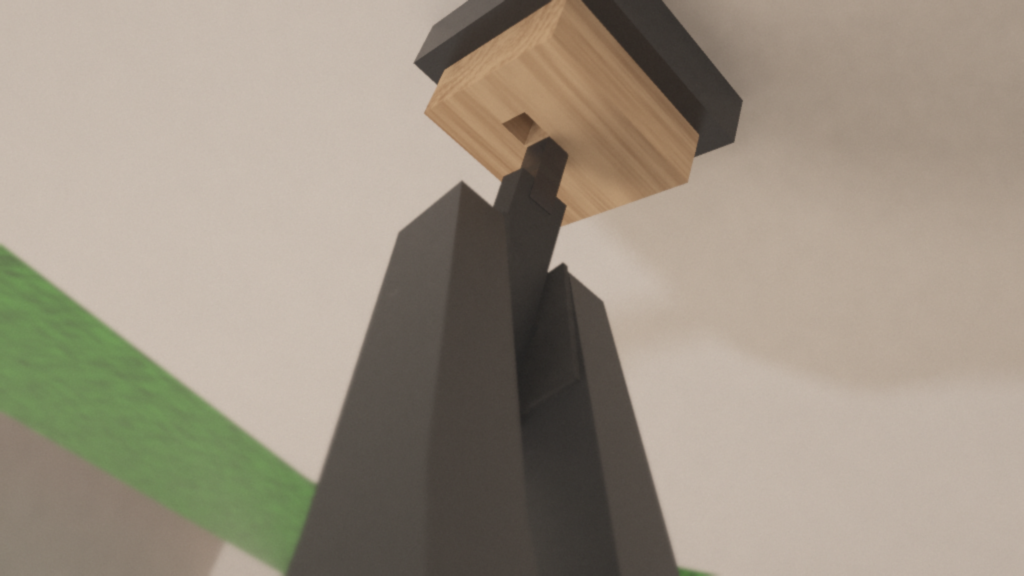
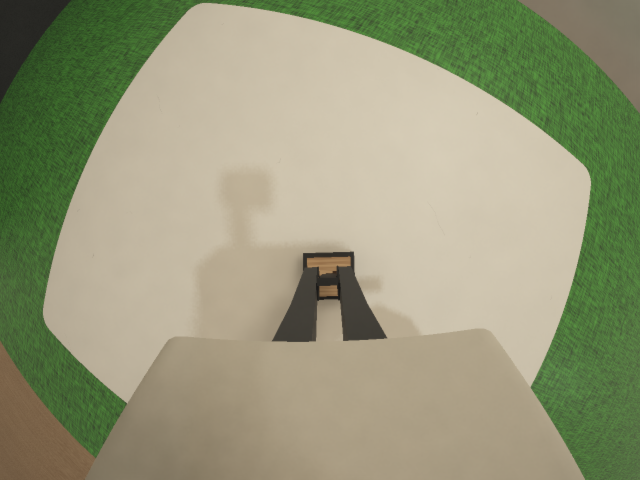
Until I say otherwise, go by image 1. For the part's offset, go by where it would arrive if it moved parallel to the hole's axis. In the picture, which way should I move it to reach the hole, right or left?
left
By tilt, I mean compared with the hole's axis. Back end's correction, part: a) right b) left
b
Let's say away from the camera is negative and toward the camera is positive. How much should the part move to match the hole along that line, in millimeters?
+2 mm
